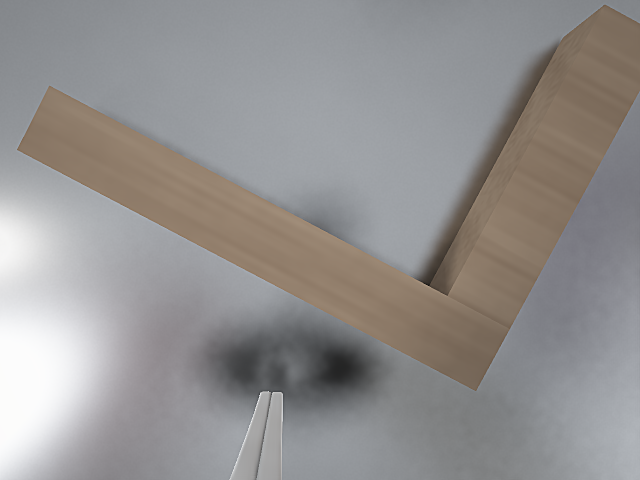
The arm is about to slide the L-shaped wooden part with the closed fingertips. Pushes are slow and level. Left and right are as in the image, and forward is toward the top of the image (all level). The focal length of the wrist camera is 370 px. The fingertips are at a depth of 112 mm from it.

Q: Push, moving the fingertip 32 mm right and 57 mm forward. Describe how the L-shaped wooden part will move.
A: It slides along with almost no turn.

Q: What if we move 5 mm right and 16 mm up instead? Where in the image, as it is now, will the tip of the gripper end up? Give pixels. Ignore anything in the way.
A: (284, 427)
